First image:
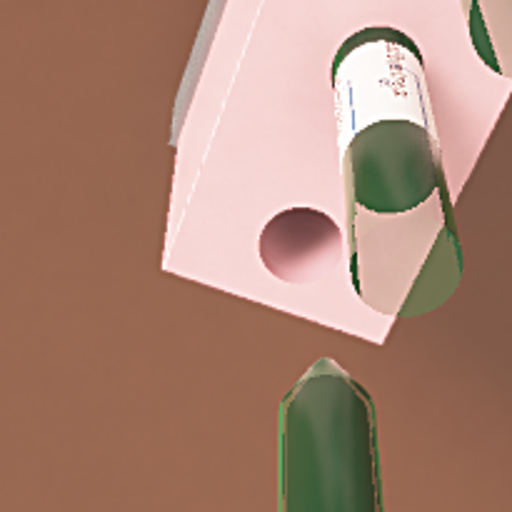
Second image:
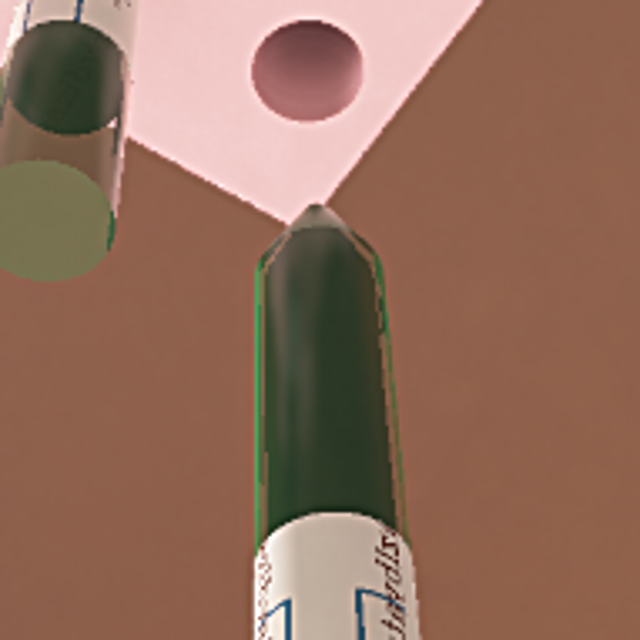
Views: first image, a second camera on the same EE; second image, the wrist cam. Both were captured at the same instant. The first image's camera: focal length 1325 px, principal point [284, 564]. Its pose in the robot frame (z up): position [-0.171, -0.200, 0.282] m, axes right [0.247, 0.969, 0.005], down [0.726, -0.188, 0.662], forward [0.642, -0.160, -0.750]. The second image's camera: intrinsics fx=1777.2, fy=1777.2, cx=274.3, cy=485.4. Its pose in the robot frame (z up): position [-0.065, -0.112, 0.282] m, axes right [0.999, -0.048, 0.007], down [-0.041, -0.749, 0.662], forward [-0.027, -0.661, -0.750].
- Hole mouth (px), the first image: [301, 246]
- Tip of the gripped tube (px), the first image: [325, 367]
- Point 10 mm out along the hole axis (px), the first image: [301, 275]
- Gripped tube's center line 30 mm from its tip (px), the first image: [330, 493]
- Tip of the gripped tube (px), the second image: [316, 216]
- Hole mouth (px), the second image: [307, 72]
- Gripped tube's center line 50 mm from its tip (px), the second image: [331, 524]
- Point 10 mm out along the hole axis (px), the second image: [309, 111]
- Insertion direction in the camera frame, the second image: [-0.01, -0.66, 0.75]
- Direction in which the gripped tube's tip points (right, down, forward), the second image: [-0.01, -0.67, 0.75]
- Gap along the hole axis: 39 mm
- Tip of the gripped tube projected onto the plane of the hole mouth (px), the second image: [308, 50]
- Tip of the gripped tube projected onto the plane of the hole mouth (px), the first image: [318, 243]
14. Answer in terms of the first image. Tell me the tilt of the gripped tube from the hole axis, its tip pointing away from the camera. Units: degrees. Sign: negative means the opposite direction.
0
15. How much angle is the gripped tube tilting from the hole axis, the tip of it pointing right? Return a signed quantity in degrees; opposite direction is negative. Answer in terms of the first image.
0
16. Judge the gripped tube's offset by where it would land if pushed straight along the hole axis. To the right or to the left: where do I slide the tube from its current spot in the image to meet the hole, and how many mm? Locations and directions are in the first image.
To the left, 3 mm
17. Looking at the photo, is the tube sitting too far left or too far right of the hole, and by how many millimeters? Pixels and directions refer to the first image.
Too far right, 3 mm
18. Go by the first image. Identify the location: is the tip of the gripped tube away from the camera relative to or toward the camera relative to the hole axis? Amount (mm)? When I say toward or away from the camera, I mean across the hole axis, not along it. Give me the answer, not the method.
0 mm
